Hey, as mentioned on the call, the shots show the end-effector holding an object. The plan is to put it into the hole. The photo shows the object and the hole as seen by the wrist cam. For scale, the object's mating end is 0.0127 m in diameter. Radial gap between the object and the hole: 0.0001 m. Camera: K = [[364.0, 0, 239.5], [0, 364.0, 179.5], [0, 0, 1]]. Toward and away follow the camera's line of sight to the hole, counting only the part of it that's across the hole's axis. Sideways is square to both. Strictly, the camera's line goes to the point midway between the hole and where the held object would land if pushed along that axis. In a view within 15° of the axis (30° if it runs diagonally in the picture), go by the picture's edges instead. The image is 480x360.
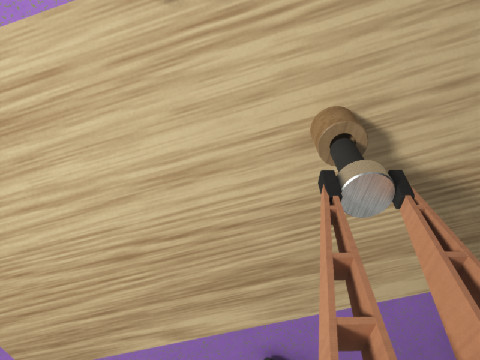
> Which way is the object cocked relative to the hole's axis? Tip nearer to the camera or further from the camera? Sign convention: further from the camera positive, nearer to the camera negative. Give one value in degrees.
0

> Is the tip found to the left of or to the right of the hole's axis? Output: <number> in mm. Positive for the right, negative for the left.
-1

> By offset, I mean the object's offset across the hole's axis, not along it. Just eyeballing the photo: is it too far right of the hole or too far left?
It's too far left.
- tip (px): (342, 149)
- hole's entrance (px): (342, 145)
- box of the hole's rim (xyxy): [329, 133, 356, 156]
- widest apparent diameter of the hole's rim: 27 px
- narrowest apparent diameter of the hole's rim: 22 px
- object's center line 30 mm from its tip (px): (360, 183)
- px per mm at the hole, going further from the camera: 1.7
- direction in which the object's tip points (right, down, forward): [-0.01, -0.54, 0.84]
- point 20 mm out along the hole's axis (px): (354, 165)
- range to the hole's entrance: 18.8 cm
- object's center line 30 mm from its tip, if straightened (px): (360, 182)
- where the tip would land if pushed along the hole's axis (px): (341, 148)
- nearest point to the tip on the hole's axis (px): (343, 146)
